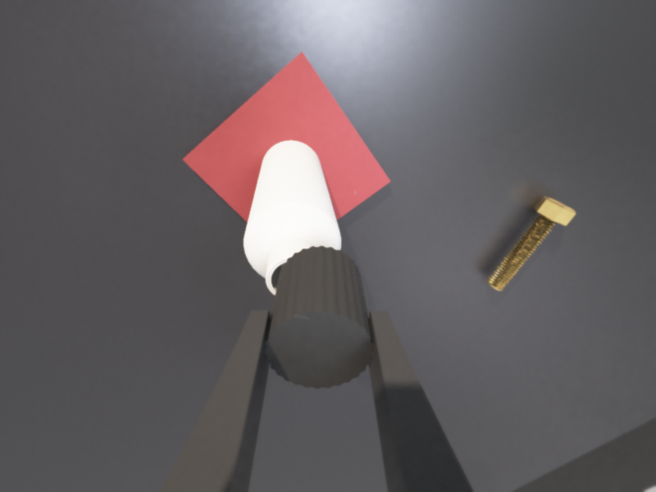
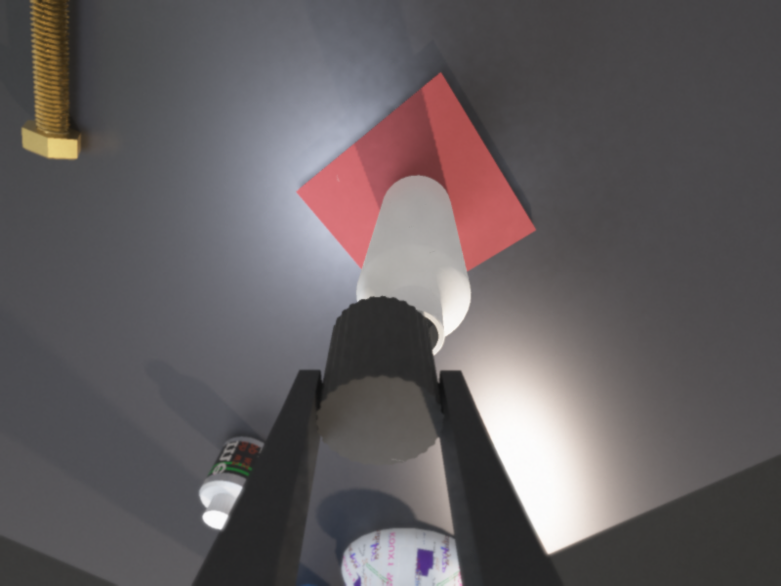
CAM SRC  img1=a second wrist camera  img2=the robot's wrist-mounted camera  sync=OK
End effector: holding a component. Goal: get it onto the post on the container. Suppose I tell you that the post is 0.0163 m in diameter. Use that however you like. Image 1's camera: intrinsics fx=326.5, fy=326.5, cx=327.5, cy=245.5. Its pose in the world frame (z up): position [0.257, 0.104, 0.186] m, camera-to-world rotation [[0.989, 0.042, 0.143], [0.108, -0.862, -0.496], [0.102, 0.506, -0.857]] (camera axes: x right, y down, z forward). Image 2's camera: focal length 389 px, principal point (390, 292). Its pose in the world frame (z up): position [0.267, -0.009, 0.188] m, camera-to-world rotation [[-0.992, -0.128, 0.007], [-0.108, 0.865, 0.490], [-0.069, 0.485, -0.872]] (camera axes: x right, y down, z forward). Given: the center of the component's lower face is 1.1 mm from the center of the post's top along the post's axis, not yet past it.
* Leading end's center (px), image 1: (319, 281)
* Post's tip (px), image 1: (294, 280)
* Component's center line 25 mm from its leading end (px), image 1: (319, 346)
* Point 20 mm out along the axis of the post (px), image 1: (295, 330)
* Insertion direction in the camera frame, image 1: [-0.10, -0.51, 0.86]
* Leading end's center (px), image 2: (381, 337)
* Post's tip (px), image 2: (411, 336)
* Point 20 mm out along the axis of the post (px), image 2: (409, 394)
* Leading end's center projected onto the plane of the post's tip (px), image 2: (381, 334)
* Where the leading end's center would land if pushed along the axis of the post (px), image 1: (319, 278)
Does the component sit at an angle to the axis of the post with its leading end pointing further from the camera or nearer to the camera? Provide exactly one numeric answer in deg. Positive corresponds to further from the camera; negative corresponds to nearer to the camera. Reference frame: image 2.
-1
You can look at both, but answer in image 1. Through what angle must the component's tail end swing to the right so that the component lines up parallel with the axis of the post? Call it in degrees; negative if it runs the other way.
5
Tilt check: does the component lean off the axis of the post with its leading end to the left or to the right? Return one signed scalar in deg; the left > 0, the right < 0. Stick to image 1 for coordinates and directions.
-5
